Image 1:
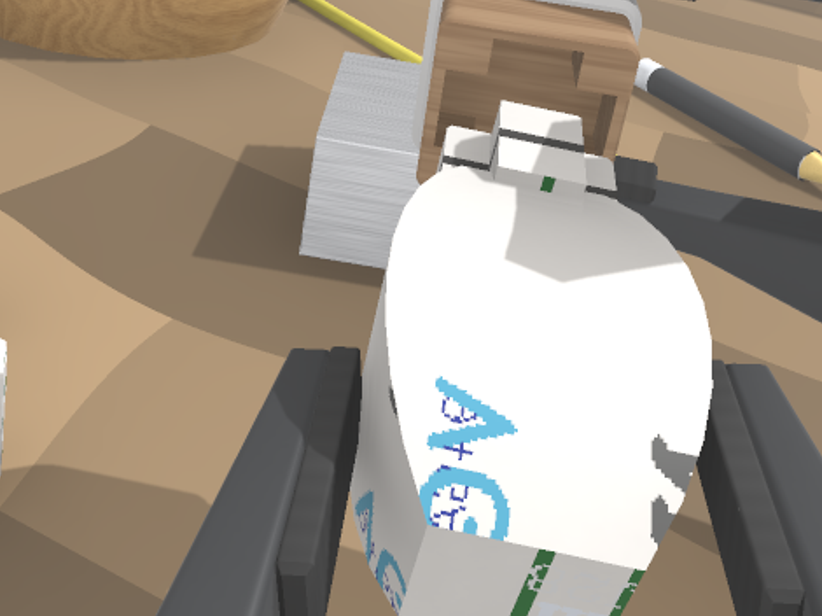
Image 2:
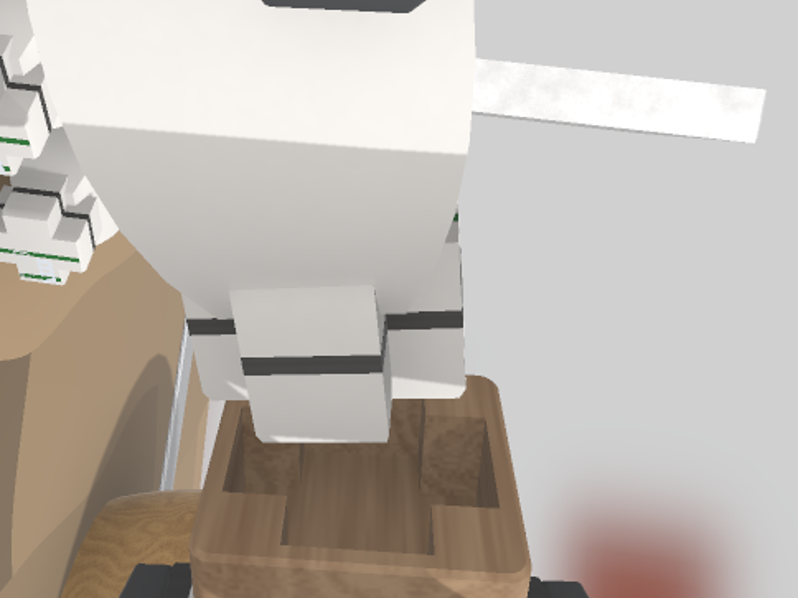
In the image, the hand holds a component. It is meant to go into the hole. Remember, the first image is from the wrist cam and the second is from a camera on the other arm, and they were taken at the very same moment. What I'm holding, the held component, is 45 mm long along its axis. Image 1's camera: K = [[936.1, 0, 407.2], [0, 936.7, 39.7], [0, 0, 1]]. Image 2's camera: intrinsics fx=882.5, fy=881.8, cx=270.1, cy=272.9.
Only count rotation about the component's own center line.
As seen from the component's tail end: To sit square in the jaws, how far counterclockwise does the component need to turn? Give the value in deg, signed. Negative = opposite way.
12.5
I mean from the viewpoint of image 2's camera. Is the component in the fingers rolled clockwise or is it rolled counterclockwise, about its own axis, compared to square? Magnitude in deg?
12.5 degrees clockwise
